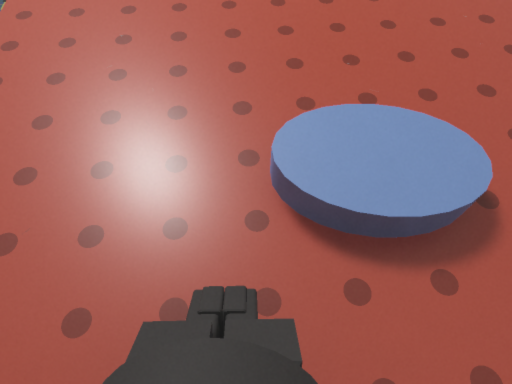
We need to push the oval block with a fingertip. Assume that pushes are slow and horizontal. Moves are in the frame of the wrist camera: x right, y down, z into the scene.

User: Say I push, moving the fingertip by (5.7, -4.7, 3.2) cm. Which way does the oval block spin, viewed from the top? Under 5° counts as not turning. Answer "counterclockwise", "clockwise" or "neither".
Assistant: neither
